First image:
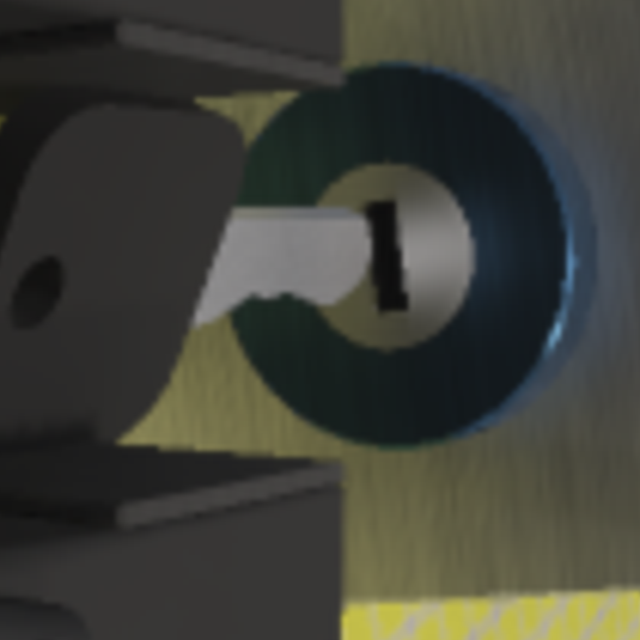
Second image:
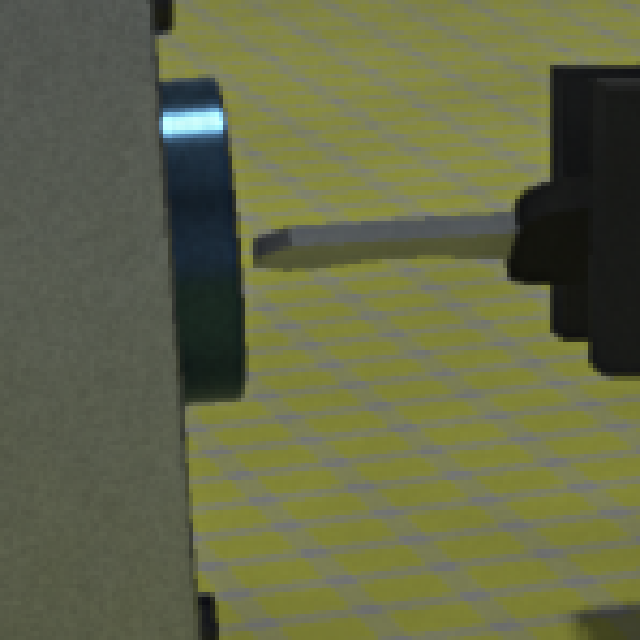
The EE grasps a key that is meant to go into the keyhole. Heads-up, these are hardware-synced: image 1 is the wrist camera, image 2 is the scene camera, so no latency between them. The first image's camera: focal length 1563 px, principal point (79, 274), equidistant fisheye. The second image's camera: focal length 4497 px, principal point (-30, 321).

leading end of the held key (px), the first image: (356, 260)
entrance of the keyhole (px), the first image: (385, 256)
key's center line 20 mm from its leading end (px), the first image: (208, 269)
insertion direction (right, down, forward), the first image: [0.57, -0.02, 0.82]
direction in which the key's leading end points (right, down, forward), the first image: [0.59, -0.04, 0.81]
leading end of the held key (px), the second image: (253, 252)
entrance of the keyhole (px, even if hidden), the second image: (229, 238)
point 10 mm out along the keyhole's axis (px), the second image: (346, 228)
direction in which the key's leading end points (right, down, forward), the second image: [-1.00, 0.07, -0.02]
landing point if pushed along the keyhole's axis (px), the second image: (230, 254)
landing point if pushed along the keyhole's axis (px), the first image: (367, 260)

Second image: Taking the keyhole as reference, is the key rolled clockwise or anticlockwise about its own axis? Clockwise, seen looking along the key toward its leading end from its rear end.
clockwise

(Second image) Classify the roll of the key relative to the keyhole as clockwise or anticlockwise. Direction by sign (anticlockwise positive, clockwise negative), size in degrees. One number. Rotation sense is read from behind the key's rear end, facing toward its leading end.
-31

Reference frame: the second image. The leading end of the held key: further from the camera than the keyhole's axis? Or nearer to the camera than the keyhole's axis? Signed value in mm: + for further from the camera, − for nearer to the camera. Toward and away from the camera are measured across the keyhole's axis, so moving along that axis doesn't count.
0.4

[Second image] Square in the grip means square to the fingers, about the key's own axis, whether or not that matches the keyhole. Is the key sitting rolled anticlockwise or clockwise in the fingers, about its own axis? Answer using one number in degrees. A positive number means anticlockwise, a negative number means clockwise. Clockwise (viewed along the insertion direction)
-24

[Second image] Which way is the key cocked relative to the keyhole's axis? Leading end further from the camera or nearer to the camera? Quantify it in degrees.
1° nearer

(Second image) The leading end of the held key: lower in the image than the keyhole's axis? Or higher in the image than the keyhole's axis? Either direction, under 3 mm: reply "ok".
ok
